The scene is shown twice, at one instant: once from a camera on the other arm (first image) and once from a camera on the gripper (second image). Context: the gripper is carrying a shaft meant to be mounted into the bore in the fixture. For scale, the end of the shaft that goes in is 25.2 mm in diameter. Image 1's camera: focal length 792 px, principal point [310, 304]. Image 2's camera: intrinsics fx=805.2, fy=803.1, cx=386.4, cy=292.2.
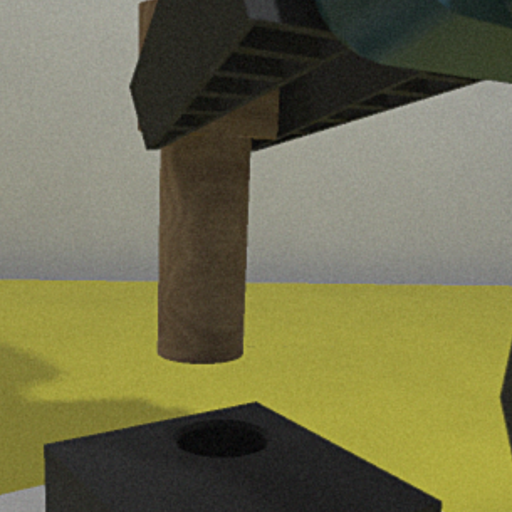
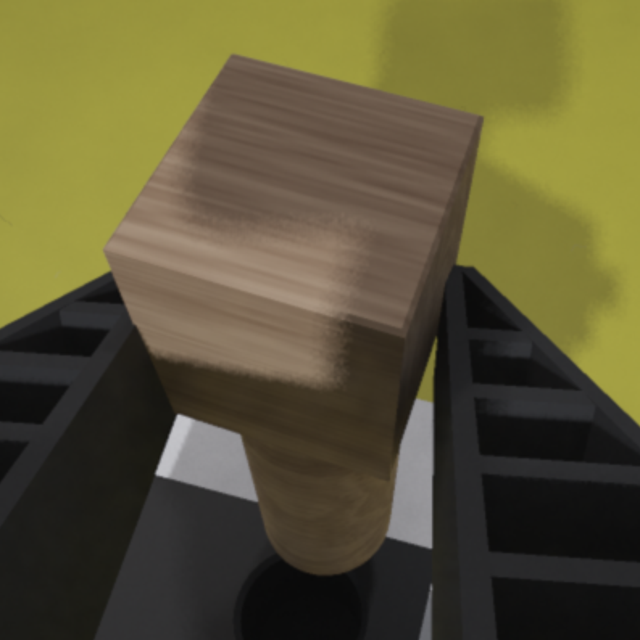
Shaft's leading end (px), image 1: [200, 352]
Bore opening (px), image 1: [222, 437]
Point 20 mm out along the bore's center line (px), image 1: [224, 370]
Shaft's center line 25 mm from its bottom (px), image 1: [202, 269]
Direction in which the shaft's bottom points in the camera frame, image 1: [-0.05, 0.98, 0.20]
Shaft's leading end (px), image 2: [327, 510]
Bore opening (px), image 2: [301, 614]
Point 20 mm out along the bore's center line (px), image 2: [294, 590]
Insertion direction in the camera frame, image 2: [-0.03, 0.56, 0.83]
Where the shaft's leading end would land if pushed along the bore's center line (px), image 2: [331, 541]
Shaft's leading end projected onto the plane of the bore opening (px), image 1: [199, 418]
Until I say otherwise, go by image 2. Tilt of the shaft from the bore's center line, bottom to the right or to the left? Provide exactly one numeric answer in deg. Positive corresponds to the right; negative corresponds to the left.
-1
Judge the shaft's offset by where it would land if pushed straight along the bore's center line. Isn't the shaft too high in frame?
Yes
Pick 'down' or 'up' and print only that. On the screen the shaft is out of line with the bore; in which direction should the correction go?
down
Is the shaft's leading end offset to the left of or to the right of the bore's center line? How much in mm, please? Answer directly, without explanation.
5.7 mm right
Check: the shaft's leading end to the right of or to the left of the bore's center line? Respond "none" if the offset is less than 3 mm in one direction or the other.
Right
